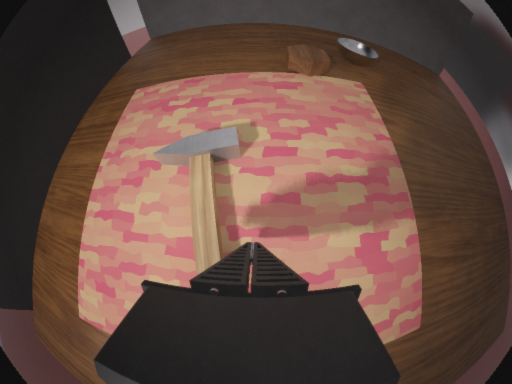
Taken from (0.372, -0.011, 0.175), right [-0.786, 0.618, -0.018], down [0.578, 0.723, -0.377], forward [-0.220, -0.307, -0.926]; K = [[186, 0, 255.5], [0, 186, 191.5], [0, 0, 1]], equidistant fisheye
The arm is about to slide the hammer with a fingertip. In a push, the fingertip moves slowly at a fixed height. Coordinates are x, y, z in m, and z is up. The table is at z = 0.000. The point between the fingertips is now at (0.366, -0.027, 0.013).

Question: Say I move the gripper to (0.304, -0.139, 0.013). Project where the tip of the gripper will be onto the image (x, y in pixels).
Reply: (236, 130)

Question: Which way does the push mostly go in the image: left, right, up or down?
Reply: up

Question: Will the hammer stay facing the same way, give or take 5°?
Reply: No.

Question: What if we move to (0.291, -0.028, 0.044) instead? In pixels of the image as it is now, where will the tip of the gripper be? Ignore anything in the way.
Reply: (323, 180)
